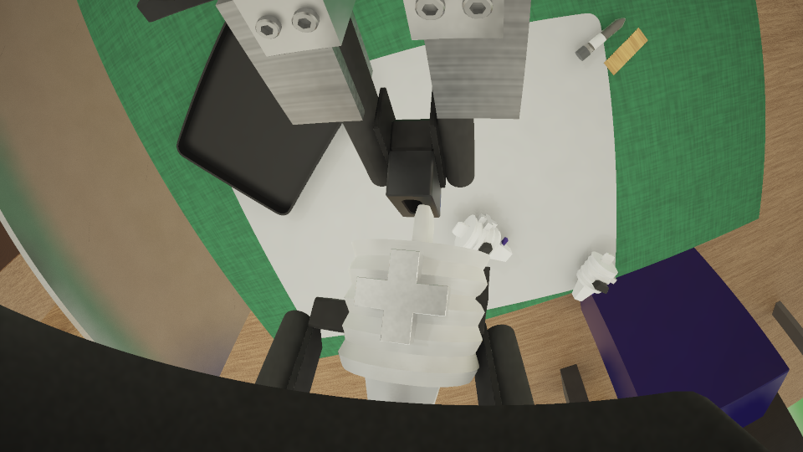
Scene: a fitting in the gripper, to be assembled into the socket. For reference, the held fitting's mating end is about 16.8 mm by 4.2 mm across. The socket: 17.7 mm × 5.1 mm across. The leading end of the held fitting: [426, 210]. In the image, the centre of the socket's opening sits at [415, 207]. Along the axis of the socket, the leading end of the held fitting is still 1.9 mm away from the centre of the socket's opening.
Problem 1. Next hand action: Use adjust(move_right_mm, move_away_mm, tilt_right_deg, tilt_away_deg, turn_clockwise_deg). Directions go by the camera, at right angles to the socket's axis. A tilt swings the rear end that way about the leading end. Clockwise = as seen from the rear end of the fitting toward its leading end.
adjust(-3.3, 4.9, 3, 0, -1)
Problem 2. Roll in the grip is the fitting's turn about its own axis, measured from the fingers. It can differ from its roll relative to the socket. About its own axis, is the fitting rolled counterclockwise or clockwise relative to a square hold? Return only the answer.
Counterclockwise
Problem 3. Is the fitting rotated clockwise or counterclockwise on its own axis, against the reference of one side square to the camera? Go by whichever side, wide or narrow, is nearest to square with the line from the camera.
Counterclockwise
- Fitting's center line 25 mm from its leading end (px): [416, 297]
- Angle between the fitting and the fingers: 53°
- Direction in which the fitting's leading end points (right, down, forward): [0.11, -0.97, 0.20]
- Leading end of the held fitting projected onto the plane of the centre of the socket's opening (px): [426, 204]
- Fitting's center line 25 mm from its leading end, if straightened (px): [420, 297]
